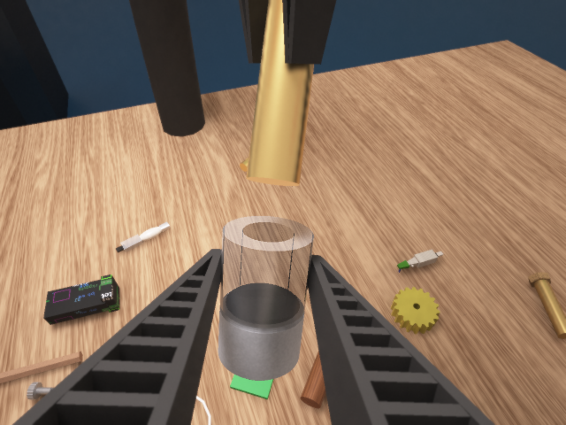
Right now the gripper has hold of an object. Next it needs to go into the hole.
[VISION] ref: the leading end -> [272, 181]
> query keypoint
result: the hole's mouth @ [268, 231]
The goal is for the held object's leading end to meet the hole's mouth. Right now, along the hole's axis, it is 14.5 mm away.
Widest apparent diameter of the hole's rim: 52 px
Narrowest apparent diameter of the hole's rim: 20 px
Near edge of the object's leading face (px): [273, 178]
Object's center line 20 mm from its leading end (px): [281, 108]
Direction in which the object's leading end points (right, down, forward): [-0.12, 0.99, -0.03]
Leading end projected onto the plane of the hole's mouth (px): [268, 231]
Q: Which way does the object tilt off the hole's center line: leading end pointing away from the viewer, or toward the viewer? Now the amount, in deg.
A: 21° toward
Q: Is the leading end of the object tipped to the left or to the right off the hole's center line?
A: Left
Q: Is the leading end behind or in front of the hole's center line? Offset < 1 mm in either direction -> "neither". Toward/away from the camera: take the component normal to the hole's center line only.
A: neither
